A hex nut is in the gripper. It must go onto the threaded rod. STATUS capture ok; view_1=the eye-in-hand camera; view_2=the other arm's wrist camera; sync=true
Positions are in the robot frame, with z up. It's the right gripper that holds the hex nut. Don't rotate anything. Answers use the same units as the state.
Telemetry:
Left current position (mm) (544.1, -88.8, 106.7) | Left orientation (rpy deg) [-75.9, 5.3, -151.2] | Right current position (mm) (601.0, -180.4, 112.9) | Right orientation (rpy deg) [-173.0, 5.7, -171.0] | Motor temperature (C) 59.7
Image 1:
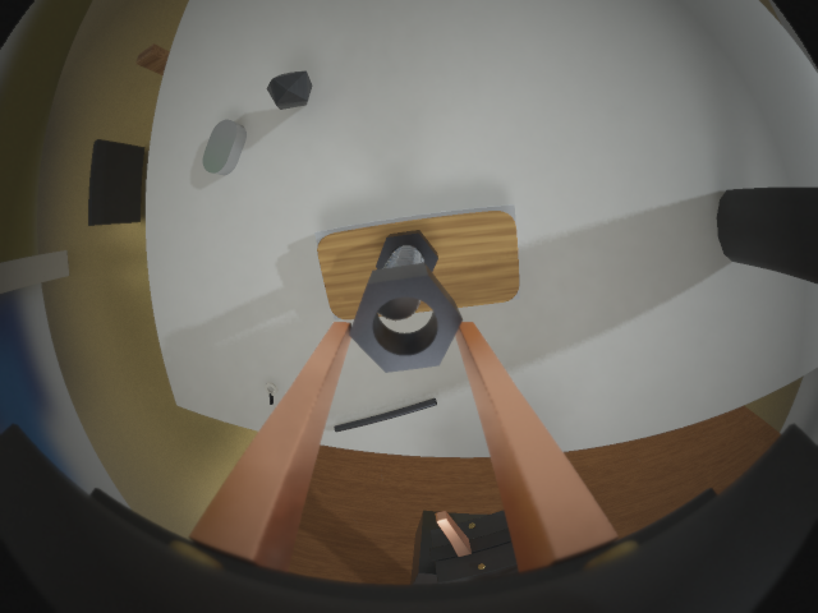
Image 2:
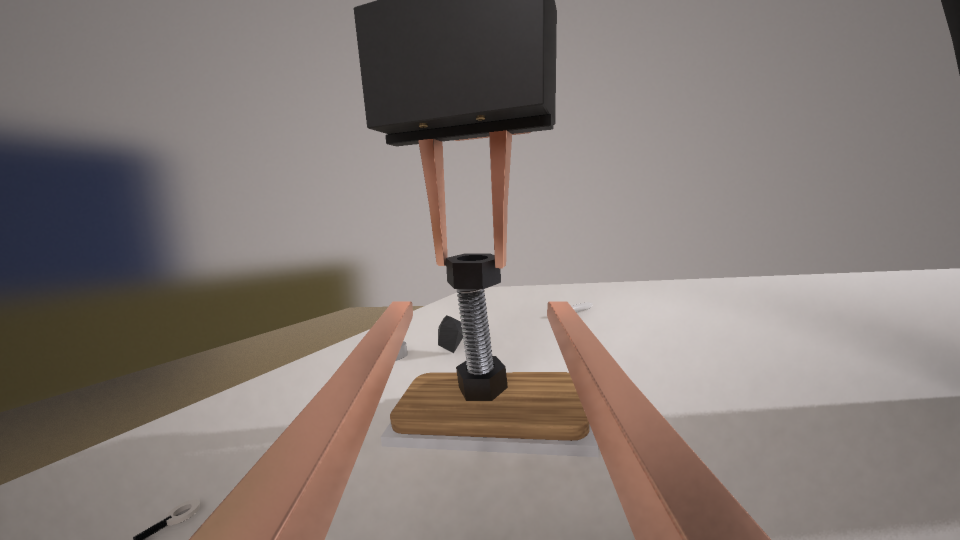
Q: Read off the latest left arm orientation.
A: [-75.9, 5.3, -151.2]
